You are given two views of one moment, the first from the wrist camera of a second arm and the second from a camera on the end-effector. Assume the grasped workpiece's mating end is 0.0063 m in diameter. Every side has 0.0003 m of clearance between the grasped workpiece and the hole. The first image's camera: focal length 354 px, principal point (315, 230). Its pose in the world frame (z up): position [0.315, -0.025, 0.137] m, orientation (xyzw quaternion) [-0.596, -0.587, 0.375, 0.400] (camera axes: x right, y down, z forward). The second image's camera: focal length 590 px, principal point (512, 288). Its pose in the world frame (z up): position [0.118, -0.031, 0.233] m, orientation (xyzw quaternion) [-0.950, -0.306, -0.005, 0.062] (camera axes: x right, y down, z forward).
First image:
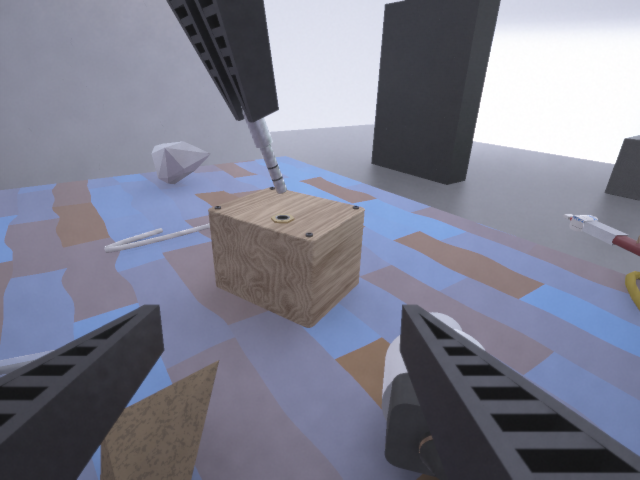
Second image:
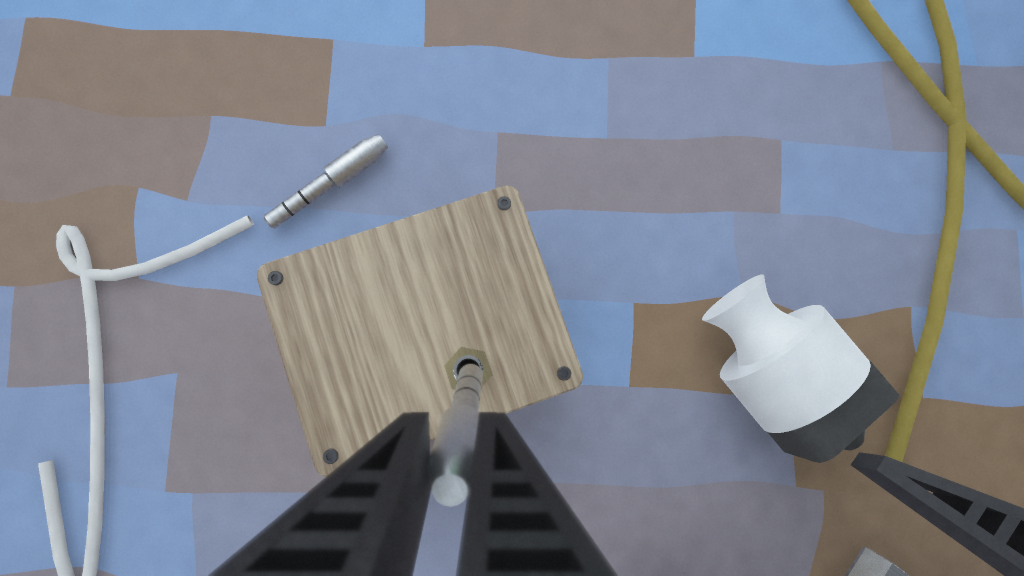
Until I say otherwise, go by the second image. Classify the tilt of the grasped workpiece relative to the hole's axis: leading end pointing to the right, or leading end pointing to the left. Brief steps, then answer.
Leading end at (471, 374)
50 mm back along its center line: (452, 474)
If it were straight, that would be at (465, 382)
The difference has a component of 12.4 px to the left
At about 5.5 px/mm, that's 12.4 / 5.5 = 2.3 mm
Its rear end leans asin(2.3 / 50) = 3° that way, so its leading end points to the right
So: Right

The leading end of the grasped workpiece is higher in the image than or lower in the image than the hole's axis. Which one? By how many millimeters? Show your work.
Leading end at (471, 374), hole at (468, 370)
Gap along the axis ≈ 16.3 mm
Pushed straight in, it lands at (472, 372)
Its miss has a component of 2.0 px toward the bottom of the picture
Scale that way ≈ 3.45 px/mm
Offset = 2.0 / 3.45 = 0.6 mm
So: 0.6 mm lower

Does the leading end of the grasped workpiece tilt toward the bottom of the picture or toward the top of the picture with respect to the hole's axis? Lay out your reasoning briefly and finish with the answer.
Leading end at (471, 374)
50 mm back along its center line: (452, 474)
If it were straight, that would be at (465, 382)
The difference has a component of 94.2 px toward the bottom of the picture
At about 5.6 px/mm, that's 94.2 / 5.6 = 16.8 mm
Its rear end leans asin(16.8 / 50) = 20° that way, so its leading end points toward the top of the picture
So: Up

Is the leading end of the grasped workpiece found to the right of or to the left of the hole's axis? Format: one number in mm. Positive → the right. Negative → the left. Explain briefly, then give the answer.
Leading end at (471, 374), hole at (468, 370)
Gap along the axis ≈ 16.3 mm
Pushed straight in, it lands at (472, 372)
Its miss has a component of 4.0 px to the right
Scale that way ≈ 3.42 px/mm
Offset = 4.0 / 3.42 = 1.2 mm
So: +1.2
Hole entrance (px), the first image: (282, 217)
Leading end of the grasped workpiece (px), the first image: (282, 192)
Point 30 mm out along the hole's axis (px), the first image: (281, 168)
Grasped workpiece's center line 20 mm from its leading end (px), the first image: (270, 160)
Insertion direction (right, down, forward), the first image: [-0.02, 0.92, 0.40]
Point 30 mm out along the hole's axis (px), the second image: (465, 373)
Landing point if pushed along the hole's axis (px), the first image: (282, 218)
